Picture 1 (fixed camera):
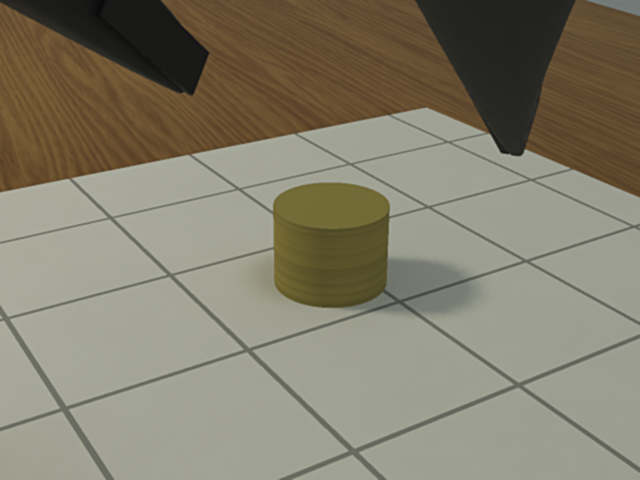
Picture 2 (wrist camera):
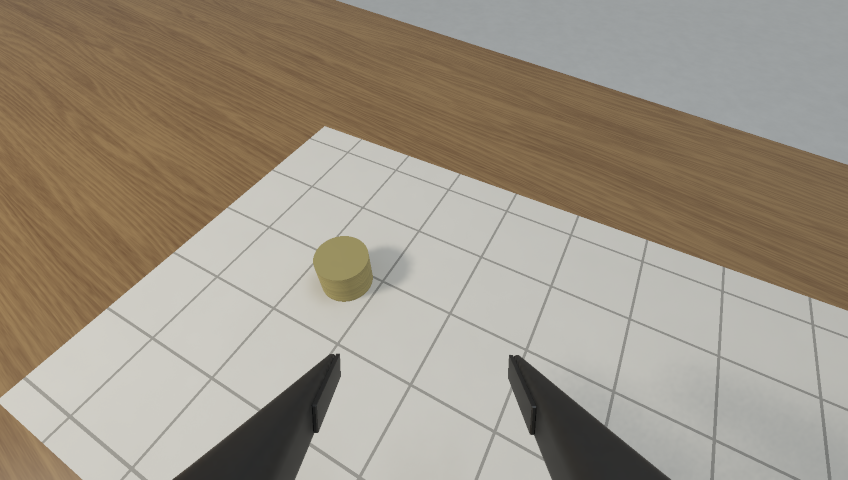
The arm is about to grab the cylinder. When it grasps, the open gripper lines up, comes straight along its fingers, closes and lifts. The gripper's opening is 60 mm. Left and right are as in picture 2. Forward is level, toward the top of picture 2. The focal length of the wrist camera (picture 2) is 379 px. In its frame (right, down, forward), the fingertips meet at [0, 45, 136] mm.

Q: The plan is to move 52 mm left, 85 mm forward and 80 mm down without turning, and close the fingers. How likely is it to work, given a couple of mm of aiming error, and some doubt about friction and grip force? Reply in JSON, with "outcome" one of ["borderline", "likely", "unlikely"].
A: {"outcome": "borderline"}

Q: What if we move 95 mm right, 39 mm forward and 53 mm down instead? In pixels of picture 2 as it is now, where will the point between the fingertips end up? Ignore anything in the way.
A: [602, 328]

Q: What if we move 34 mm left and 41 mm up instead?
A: [299, 309]

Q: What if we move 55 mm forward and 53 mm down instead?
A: [424, 303]

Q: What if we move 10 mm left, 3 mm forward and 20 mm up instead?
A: [394, 332]

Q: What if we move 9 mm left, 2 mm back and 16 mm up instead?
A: [397, 353]

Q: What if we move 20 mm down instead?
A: [424, 383]
